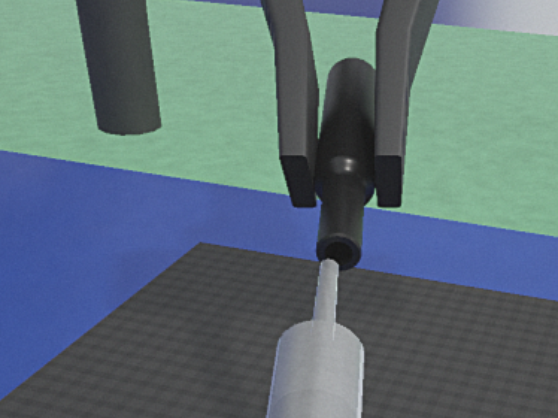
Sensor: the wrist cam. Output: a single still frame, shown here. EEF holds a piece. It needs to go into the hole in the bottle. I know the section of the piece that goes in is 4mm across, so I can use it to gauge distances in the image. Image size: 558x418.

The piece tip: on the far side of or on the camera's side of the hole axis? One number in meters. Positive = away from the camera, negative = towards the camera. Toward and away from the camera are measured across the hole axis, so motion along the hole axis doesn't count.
-0.0007
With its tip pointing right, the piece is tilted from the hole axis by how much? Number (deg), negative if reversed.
0
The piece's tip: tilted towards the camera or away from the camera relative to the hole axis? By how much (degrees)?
0 degrees
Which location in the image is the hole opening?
[338, 253]
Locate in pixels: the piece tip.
[329, 266]
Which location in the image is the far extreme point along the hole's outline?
[337, 265]
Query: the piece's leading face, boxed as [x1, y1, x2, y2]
[320, 259, 338, 273]
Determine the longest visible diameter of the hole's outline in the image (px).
29 px
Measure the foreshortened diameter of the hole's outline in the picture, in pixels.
24 px
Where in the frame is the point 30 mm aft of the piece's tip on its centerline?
[317, 383]
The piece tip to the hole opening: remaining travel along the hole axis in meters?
0.0051 m
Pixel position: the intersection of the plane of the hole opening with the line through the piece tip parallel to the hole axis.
[330, 250]
